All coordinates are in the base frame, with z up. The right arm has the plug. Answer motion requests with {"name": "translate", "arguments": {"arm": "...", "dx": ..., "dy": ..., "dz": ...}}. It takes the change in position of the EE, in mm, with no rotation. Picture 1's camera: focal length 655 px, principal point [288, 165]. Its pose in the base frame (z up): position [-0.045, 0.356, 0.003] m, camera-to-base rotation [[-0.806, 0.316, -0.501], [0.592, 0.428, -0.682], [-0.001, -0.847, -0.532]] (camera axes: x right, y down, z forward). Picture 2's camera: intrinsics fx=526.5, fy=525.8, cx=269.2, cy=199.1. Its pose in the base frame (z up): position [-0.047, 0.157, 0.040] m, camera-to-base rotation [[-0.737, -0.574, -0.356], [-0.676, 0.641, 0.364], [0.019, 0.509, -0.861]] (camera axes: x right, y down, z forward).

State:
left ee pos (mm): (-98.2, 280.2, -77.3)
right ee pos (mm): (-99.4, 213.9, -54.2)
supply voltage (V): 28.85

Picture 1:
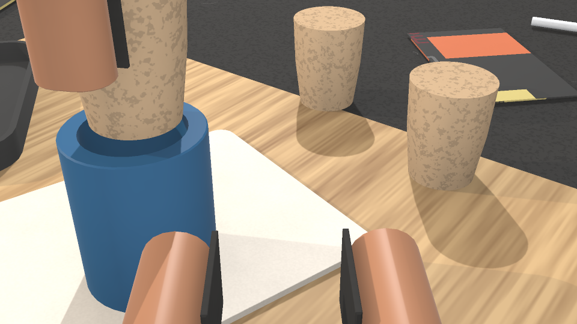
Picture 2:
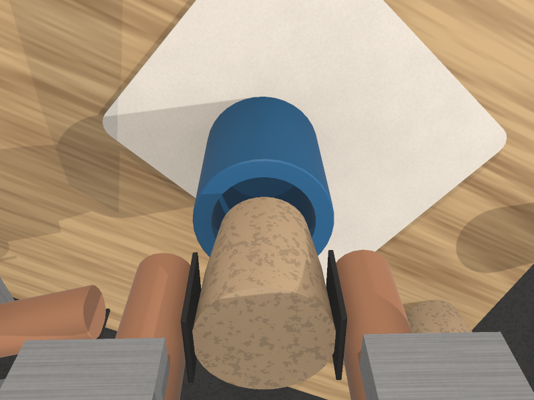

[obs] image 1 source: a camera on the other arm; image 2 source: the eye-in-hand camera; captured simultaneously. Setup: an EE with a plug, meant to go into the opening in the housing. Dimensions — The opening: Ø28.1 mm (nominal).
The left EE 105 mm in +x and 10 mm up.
{"name": "translate", "arguments": {"arm": "left", "dx": 105.0, "dy": 0.0, "dz": 10.0}}

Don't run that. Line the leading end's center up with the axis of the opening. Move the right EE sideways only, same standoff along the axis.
{"name": "translate", "arguments": {"arm": "right", "dx": 0.8, "dy": -0.9, "dz": 0.0}}
